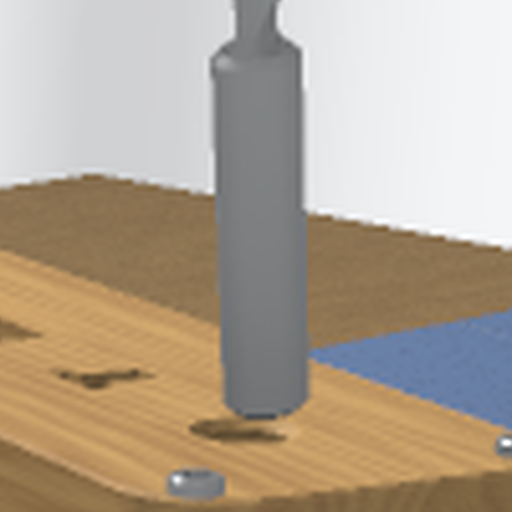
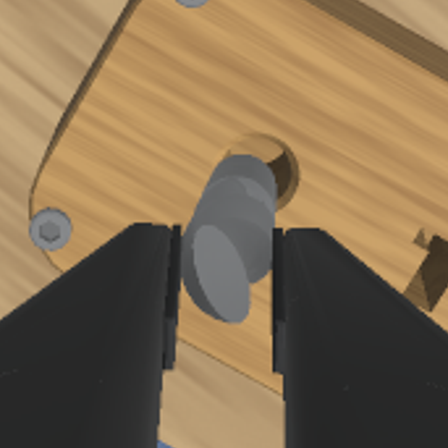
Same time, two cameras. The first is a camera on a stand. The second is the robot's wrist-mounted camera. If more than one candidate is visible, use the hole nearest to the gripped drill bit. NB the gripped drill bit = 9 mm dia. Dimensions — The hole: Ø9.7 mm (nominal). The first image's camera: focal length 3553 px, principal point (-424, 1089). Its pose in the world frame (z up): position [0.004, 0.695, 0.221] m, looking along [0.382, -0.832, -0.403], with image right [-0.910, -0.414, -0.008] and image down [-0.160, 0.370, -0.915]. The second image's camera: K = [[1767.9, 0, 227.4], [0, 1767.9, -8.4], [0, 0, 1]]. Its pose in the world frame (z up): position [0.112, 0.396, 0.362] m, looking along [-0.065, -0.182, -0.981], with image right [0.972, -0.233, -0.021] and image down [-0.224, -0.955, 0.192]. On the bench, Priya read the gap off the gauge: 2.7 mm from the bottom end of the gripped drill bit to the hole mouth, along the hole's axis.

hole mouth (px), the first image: (245, 430)
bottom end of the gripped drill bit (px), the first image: (266, 405)
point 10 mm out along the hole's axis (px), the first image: (252, 335)
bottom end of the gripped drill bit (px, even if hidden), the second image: (242, 187)
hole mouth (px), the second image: (255, 174)
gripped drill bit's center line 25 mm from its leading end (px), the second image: (238, 205)
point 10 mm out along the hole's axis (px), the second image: (255, 197)
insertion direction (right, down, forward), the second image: [0.02, -0.19, 0.98]
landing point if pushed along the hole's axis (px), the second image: (242, 181)
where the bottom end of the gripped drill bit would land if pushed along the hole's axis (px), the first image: (264, 431)
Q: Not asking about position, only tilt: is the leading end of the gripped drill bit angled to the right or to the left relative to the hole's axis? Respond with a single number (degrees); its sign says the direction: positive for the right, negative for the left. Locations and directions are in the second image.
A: 1
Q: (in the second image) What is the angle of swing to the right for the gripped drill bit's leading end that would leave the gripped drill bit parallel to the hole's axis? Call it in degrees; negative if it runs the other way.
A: -1
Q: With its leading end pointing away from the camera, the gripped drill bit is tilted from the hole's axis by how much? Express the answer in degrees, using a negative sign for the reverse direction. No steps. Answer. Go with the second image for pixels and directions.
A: 12
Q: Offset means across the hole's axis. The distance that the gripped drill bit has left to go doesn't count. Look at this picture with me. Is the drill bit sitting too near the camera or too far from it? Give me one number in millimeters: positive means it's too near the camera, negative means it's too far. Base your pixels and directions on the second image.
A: -0.9 mm
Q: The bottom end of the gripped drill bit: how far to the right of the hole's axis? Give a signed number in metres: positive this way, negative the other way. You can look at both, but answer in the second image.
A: -0.0017
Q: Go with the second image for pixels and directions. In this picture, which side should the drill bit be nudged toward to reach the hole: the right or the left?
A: It should be nudged toward the right.
